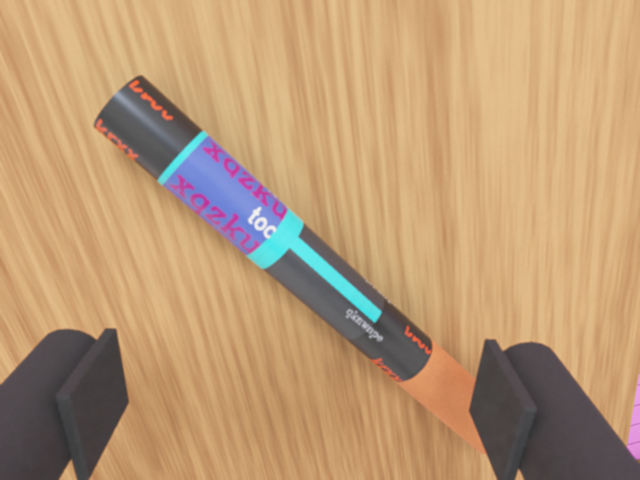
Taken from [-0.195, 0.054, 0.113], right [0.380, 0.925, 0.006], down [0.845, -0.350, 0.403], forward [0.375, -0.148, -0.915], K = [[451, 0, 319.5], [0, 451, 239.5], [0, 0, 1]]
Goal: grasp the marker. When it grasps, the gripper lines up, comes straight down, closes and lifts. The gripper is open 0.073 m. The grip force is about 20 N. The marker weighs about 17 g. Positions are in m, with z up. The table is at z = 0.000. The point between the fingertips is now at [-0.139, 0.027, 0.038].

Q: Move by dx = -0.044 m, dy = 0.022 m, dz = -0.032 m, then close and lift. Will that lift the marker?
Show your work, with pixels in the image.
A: Open fingertips: [159, 101] and [478, 113]
Their height above the table: 0.007 m
Way in: a finger hits the marker at [140, 137].
Answer: No
